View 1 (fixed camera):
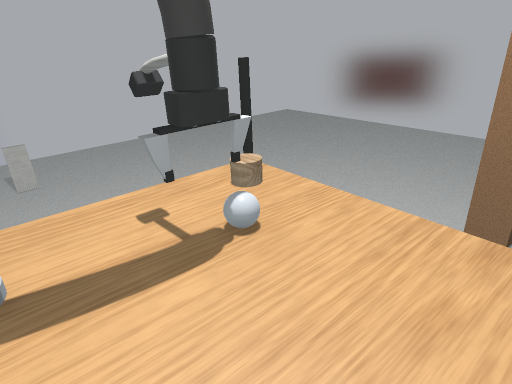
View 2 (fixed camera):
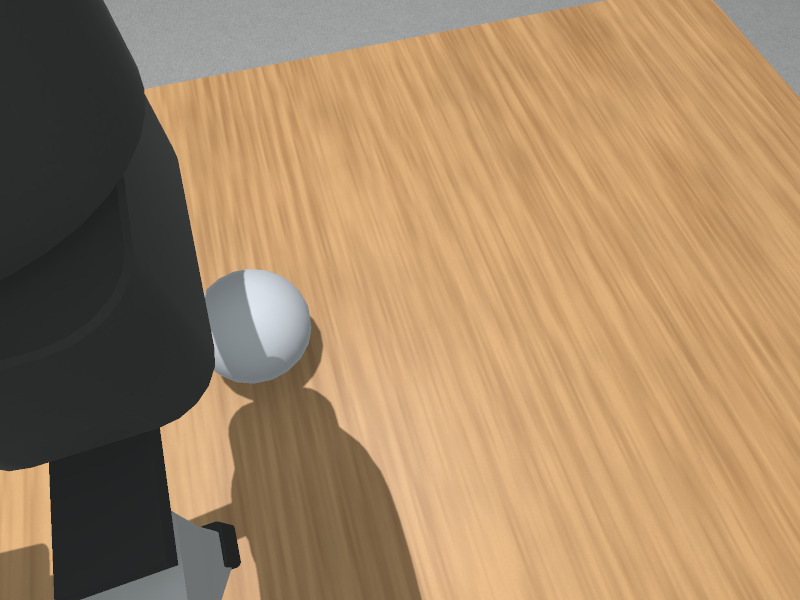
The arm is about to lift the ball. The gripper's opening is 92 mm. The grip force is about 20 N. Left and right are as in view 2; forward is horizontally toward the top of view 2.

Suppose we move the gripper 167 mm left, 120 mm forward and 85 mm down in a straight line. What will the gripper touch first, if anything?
The cylinder
